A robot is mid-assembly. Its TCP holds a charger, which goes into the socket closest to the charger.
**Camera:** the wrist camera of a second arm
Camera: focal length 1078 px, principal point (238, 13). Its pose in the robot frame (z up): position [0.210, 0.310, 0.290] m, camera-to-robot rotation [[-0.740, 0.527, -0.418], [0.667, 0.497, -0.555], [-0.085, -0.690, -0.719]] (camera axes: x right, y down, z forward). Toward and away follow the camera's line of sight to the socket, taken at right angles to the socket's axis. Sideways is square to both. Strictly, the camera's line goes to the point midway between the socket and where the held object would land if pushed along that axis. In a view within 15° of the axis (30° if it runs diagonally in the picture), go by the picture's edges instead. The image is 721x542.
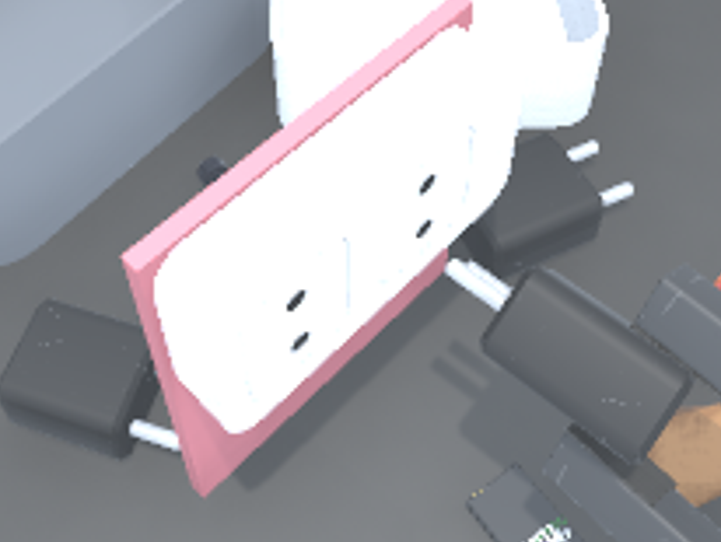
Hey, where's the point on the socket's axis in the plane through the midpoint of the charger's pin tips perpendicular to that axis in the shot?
(460, 234)
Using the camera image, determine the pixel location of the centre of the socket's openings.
(425, 207)
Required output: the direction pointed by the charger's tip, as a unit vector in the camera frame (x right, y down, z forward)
[-0.74, -0.49, 0.46]
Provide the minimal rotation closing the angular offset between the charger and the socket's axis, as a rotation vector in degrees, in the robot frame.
[4, 0, -6]
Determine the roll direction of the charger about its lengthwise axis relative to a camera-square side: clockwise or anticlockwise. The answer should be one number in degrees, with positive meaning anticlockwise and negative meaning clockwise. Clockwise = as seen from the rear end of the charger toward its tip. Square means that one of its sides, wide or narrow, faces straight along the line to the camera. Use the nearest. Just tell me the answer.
6
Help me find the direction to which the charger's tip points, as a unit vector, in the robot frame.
[0.10, -0.99, 0.07]
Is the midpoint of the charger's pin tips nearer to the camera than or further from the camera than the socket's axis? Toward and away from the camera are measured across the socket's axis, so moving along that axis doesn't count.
further
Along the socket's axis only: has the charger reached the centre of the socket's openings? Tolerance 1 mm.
no
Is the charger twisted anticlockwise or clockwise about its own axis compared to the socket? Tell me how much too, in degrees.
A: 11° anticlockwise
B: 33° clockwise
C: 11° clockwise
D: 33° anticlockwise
D
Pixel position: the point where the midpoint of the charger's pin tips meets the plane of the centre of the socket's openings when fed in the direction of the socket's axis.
(423, 238)
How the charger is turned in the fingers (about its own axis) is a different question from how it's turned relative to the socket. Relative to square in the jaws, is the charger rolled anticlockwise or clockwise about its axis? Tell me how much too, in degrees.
27° clockwise
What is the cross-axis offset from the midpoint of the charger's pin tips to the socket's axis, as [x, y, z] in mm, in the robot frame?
[0.1, 0.0, 14.0]
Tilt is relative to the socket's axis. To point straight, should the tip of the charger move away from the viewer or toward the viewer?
away
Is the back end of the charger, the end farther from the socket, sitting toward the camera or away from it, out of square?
Away from it
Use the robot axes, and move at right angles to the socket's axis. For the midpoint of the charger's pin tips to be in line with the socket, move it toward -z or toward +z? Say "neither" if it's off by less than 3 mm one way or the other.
+z
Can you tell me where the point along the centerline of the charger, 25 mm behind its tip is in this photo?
(547, 329)
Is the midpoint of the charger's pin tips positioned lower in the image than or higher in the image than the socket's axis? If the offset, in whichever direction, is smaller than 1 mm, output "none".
lower
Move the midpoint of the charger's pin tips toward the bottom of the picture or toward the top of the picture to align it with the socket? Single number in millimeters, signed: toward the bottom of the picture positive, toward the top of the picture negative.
-6
